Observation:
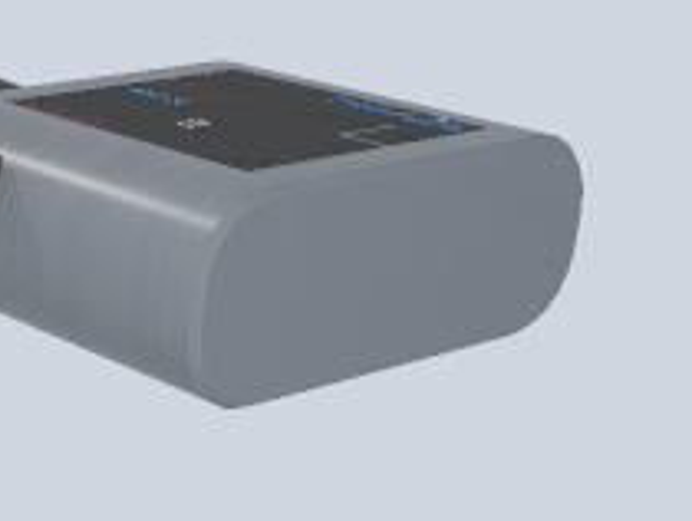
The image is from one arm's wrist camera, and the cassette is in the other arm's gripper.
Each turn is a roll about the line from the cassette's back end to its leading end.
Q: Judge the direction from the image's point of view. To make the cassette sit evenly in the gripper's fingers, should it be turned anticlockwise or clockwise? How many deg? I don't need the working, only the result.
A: clockwise, 12.5 degrees
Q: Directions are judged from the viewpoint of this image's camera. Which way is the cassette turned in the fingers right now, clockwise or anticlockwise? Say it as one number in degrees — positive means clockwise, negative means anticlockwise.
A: -12.5
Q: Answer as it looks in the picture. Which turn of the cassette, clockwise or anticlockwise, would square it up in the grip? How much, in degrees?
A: clockwise, 12.5 degrees
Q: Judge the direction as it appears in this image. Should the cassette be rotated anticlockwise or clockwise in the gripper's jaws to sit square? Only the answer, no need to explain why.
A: clockwise
